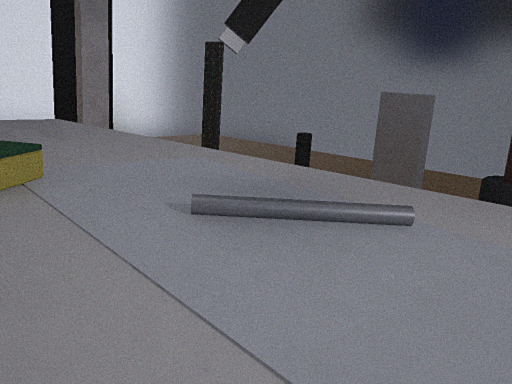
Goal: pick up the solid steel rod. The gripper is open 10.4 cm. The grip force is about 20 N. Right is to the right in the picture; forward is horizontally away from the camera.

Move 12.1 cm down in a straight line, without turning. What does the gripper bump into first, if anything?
Nothing
